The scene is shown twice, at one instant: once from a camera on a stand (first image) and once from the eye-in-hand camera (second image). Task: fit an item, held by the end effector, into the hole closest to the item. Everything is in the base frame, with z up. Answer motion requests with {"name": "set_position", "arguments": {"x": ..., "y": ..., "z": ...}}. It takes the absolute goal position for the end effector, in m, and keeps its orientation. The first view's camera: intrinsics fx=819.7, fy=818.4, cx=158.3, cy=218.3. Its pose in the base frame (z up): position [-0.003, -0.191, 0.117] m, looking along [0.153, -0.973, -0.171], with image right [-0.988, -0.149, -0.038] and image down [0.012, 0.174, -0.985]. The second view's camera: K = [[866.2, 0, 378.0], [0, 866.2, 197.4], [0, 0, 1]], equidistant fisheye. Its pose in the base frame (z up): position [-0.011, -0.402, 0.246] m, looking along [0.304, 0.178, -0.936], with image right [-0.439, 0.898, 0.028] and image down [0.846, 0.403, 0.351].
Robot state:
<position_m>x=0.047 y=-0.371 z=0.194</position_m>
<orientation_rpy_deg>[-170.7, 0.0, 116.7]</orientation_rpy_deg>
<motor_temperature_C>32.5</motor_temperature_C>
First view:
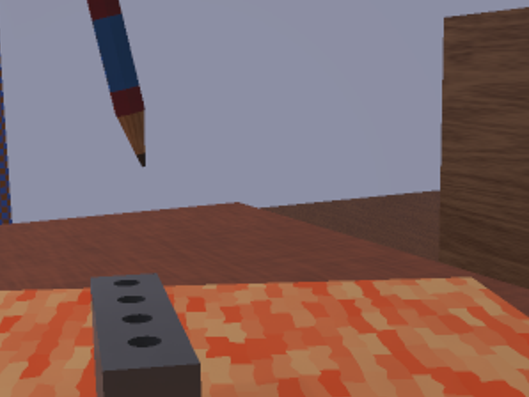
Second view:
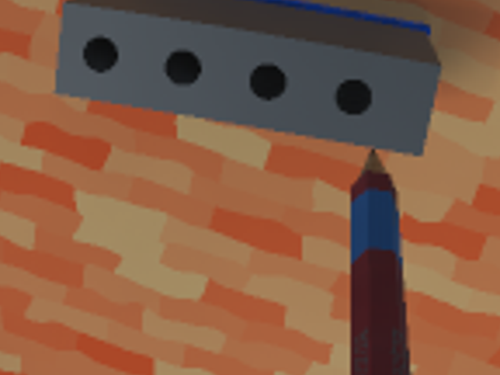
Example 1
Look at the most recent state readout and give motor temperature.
32.5 C

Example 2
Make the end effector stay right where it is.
{"name": "set_position", "arguments": {"x": 0.047, "y": -0.371, "z": 0.194}}
